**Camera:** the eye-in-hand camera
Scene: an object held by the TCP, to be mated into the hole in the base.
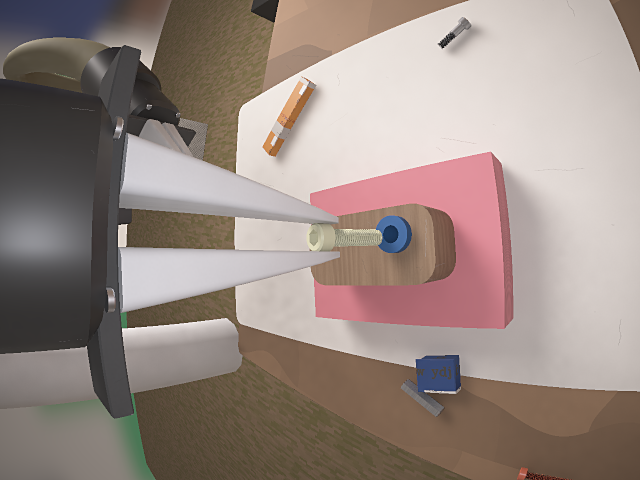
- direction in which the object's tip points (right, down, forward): [0.81, -0.01, 0.59]
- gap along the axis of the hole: 0.0025 m

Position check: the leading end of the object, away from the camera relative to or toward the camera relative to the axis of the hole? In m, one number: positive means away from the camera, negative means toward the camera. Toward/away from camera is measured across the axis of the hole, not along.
0.0062

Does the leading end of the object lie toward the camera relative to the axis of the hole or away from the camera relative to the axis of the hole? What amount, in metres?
away, 0.0062 m
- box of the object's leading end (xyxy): [371, 229, 382, 245]
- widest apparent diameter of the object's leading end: 16 px
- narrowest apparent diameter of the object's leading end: 11 px
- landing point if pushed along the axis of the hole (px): (379, 237)

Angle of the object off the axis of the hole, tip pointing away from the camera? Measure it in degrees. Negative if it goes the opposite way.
-10
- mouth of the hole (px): (390, 234)
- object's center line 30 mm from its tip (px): (328, 237)
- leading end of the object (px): (377, 237)
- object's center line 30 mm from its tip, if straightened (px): (337, 235)
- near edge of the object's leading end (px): (382, 238)
